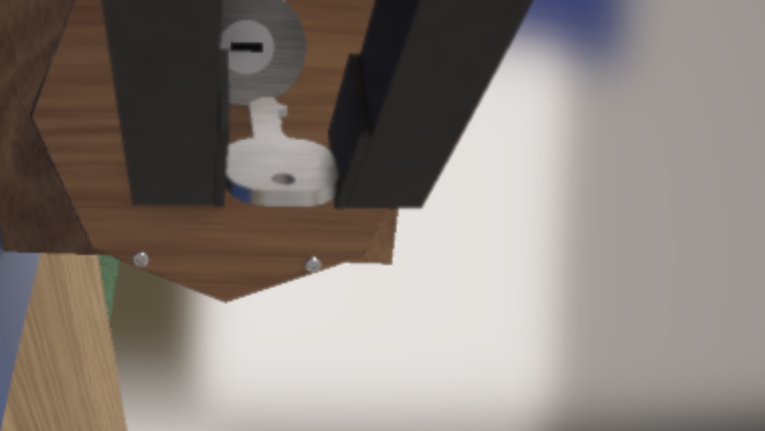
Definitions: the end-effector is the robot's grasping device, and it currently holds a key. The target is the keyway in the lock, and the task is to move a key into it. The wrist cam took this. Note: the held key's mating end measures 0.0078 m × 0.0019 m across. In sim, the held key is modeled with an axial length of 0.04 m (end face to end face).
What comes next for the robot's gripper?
Tilt the key's tail end 2.2° left and 11.7° toward the top of the picture, pivoting on its tip. Shift the key 3.8 mm left and 6.9 mm toward the top of the picture. Then guide it straight in.
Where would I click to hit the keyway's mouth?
(246, 47)
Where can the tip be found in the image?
(267, 101)
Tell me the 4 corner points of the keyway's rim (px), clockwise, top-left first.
(230, 41), (263, 43), (263, 52), (230, 51)
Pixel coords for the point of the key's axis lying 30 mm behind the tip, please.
(280, 170)
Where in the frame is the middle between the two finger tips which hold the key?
(277, 168)
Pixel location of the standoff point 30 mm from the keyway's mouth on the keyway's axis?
(249, 64)
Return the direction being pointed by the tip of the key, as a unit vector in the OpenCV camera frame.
[0.00, -0.57, 0.82]
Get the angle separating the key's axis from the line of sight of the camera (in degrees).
23.6°
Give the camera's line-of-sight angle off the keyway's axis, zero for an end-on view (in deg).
7.3°
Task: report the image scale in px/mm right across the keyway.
4.0
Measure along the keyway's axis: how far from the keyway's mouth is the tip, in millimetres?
Unclear when looking along the axis: roughly 20 to 40 mm. A look from the side would settle it.
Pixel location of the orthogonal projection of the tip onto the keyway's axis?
(249, 68)
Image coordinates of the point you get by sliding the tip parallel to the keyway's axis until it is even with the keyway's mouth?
(261, 74)
